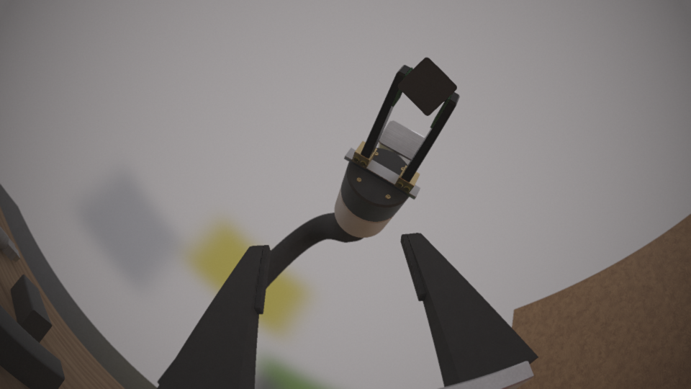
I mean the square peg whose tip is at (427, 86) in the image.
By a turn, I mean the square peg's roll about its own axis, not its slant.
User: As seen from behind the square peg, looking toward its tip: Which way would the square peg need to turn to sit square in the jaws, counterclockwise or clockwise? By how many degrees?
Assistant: 17° clockwise
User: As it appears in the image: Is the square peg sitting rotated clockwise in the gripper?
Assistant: yes
